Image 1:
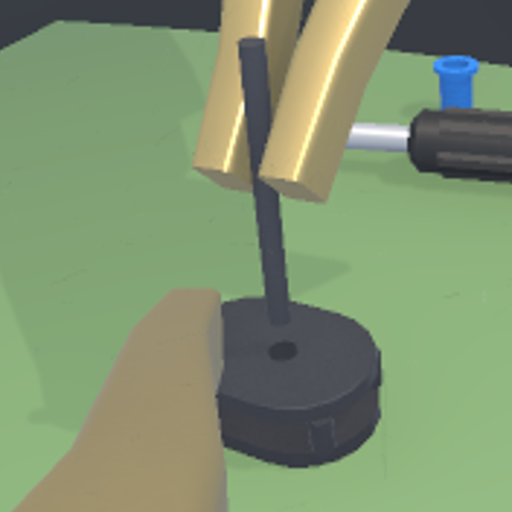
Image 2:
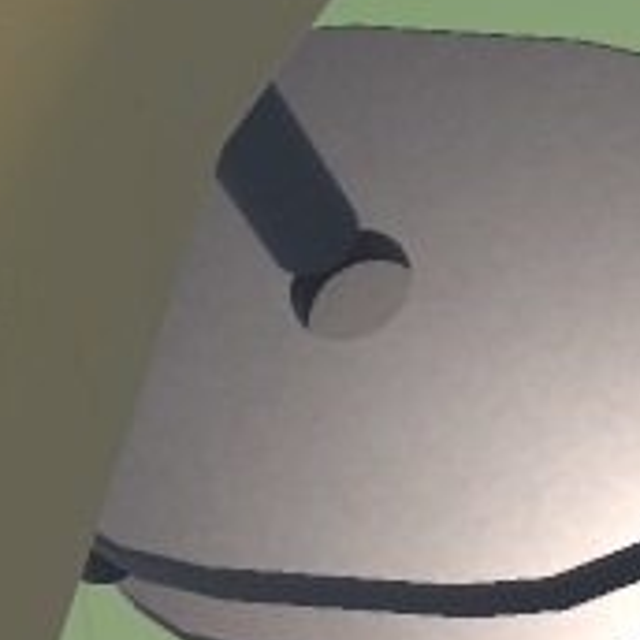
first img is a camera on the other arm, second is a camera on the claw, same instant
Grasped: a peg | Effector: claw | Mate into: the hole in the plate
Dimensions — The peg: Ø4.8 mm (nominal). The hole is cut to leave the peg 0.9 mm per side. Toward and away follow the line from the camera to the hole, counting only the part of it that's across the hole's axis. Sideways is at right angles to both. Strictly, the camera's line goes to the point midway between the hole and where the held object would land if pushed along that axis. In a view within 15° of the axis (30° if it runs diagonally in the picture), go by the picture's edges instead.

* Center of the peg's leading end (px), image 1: (279, 318)
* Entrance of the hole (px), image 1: (283, 351)
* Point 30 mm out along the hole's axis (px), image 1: (264, 228)
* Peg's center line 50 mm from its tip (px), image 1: (256, 95)
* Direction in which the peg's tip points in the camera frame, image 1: [0.03, 0.79, 0.62]
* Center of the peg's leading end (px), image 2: (314, 234)
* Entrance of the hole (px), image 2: (350, 284)
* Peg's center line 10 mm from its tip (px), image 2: (253, 143)
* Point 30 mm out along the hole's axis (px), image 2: (197, 18)
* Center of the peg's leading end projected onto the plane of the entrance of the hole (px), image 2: (350, 296)
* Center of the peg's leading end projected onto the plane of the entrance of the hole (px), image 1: (284, 349)

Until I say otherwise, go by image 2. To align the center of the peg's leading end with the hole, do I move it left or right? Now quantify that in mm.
Right, 0.3 mm

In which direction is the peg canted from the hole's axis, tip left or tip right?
Right

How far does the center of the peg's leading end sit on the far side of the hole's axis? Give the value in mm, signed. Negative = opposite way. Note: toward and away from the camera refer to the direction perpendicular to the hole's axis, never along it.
-0.6

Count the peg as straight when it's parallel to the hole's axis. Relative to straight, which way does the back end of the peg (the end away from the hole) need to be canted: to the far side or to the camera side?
Camera side

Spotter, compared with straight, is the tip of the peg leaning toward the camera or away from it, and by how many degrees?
Toward the camera, 3°

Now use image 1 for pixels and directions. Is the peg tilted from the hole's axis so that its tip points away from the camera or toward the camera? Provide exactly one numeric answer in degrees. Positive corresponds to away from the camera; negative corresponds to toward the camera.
3
